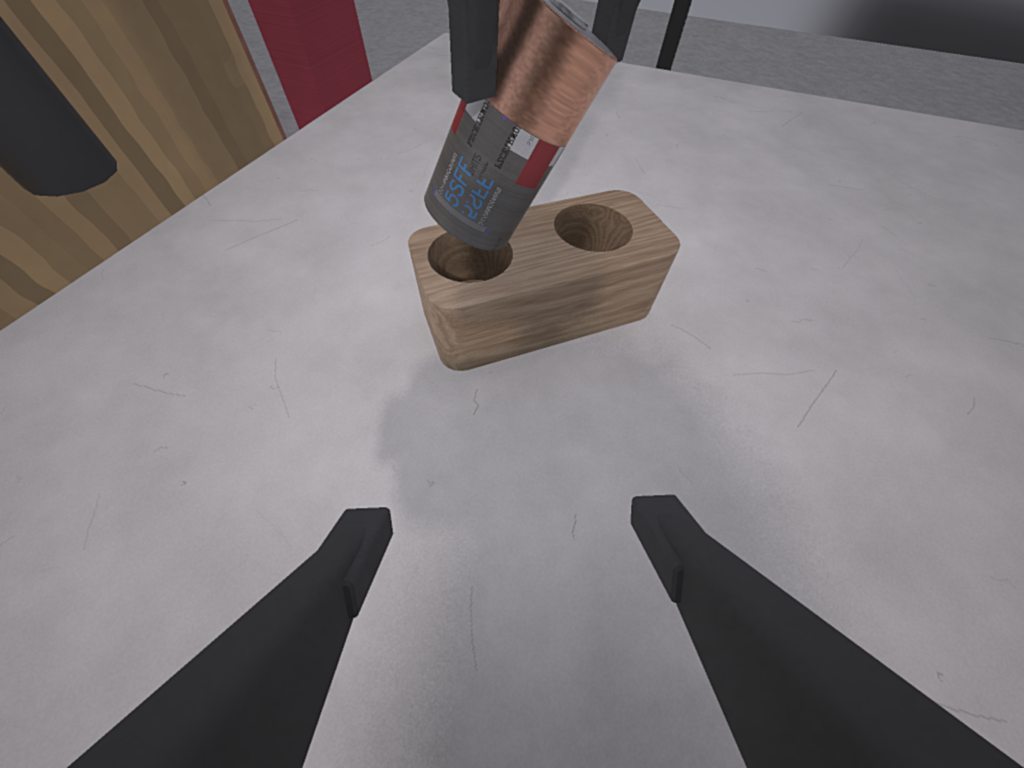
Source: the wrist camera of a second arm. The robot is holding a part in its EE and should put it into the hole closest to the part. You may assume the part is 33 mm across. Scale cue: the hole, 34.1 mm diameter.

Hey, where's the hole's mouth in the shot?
(470,253)
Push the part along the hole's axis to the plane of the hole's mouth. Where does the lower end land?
(470,255)
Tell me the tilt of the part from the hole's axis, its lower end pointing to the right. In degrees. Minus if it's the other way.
-28
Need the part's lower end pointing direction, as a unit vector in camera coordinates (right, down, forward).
[-0.49, 0.55, 0.67]
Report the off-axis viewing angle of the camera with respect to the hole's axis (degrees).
52
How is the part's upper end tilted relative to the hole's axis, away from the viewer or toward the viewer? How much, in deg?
3° away
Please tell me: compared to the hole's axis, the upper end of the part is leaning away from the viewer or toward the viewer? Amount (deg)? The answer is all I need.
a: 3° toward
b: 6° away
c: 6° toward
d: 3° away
d
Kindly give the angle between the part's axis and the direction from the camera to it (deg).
63
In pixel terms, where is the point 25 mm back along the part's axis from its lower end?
(500,152)
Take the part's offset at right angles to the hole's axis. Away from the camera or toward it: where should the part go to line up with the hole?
Away from it
